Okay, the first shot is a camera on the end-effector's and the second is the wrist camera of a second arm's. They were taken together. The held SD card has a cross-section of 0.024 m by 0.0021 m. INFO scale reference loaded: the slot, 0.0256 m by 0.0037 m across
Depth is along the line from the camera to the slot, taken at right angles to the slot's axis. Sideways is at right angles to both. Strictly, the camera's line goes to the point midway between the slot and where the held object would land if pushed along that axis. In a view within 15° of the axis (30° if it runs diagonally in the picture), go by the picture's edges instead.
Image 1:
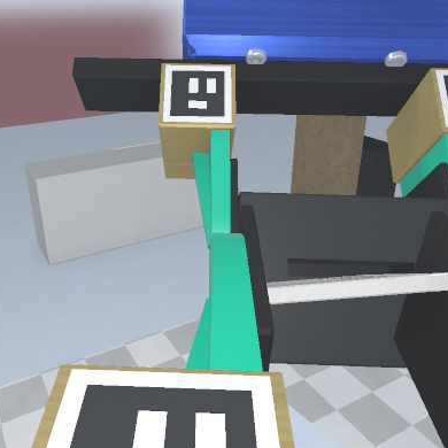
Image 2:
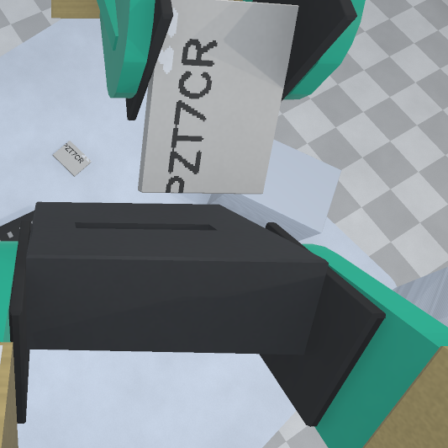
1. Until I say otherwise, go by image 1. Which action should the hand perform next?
Swing the held SD card's rear end 2° toward the top of the picture, pivoting on its leading end. Roll it 7° clockwise, as seen from its rear end. Move the held SD card 11.2 mm right and 3.3 mm toward the top of the picture. Then push it straight in.
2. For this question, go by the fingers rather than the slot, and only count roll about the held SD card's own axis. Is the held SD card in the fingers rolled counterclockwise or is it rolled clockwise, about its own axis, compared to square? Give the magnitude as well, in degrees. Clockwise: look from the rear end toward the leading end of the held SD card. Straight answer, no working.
Counterclockwise, 7°
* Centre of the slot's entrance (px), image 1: (351, 269)
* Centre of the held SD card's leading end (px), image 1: (302, 285)
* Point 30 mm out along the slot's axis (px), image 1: (419, 257)
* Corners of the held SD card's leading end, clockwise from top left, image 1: (238, 284), (365, 274), (366, 285), (239, 296)
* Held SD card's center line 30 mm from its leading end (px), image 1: (348, 288)
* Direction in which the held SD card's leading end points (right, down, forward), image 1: [0.03, 0.12, 0.99]
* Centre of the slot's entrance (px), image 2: (144, 226)
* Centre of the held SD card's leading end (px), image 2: (200, 192)
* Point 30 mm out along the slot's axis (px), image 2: (161, 47)
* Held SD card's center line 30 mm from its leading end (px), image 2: (226, 15)
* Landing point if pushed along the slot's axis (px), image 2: (196, 221)
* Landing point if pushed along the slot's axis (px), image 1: (296, 286)
